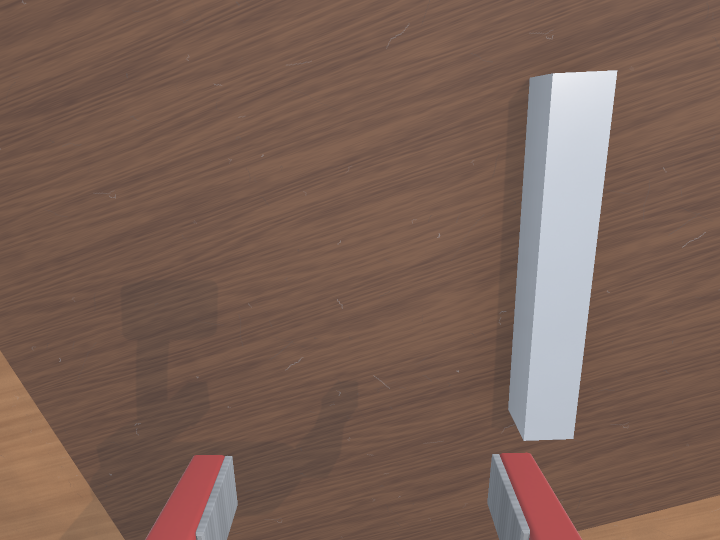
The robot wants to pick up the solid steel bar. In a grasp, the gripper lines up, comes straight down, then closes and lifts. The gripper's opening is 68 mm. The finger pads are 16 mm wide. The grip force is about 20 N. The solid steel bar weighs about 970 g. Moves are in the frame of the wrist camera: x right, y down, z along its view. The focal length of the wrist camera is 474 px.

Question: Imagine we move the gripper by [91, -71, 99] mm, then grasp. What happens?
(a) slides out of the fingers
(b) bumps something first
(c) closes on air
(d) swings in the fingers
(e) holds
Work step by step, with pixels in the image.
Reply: Open fingertips: [481, 238] and [623, 237]
Their height above the table: 14 mm
Way in: clear.
The fingers overlap it by 13 mm from their tips.
Width at the pads: 26 mm
Once gripped, the pads press on it head-on.
Weight: about 970 g
Center of mass: [553, 270], 17 mm horizontally from the middle of where it's gripped
The pads can hold that.
Answer: e

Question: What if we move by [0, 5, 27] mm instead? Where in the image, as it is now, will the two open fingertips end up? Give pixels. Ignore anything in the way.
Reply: [257, 458] and [466, 456]

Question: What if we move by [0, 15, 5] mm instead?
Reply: [240, 526] and [484, 525]

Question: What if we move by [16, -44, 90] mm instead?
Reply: [322, 296] and [471, 294]

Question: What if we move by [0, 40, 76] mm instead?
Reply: [281, 495] and [440, 494]

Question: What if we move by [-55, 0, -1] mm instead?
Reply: [29, 481] and [284, 479]

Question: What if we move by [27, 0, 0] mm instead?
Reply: [337, 479] and [591, 478]

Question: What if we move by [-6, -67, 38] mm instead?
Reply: [245, 238] and [441, 237]
